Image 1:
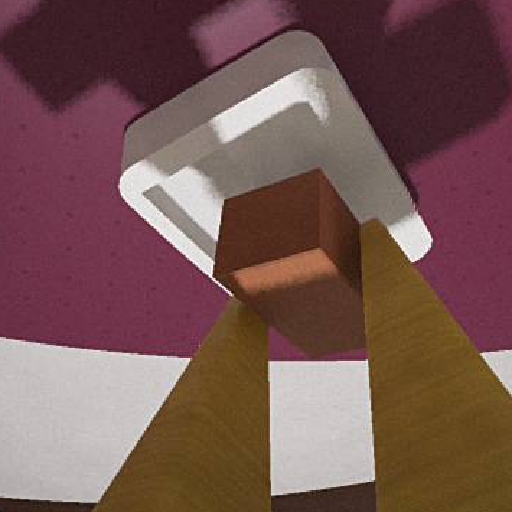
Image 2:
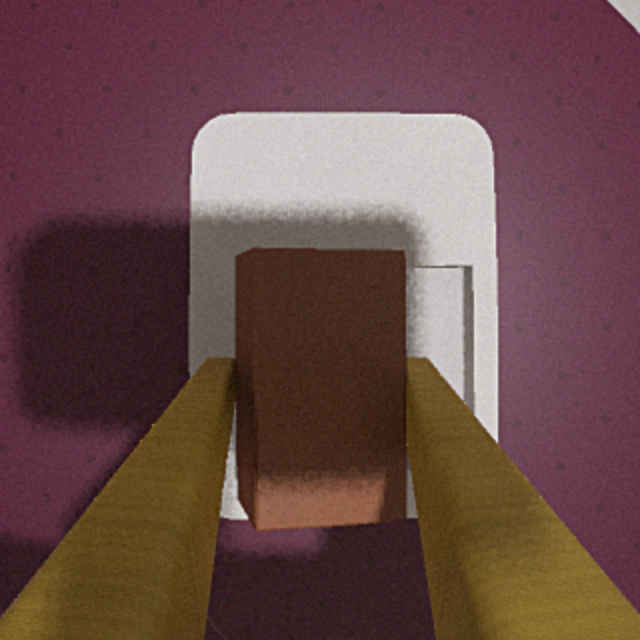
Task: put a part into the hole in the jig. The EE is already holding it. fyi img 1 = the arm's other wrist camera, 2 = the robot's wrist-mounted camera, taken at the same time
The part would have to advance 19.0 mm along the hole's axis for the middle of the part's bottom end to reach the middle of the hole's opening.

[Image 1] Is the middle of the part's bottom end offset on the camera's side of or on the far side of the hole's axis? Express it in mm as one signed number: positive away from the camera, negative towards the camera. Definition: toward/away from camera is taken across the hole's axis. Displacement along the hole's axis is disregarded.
-7.6
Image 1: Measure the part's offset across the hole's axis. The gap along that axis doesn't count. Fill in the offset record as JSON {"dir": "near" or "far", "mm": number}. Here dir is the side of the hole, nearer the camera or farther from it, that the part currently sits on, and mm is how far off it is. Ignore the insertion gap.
{"dir": "near", "mm": 7.6}
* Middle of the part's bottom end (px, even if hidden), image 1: [314, 236]
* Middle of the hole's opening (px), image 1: [228, 221]
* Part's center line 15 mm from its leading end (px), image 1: [314, 288]
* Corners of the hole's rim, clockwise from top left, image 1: [140, 193], [221, 147], [305, 244], [234, 279]
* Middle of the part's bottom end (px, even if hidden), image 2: [302, 377]
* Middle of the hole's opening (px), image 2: [413, 374]
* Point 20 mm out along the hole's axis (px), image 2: [427, 383]
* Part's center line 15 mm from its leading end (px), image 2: [321, 386]
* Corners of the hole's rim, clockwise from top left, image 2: [351, 266], [473, 265], [474, 477], [352, 481]
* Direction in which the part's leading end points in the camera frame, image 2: [-0.26, 0.16, 0.95]
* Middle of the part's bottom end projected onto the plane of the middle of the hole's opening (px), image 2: [303, 369]
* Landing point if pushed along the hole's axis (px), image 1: [300, 187]
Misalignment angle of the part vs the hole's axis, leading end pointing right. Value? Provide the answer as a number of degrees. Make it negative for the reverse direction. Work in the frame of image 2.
-14
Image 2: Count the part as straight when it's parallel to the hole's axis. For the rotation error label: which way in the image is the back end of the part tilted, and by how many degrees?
Right, 14°
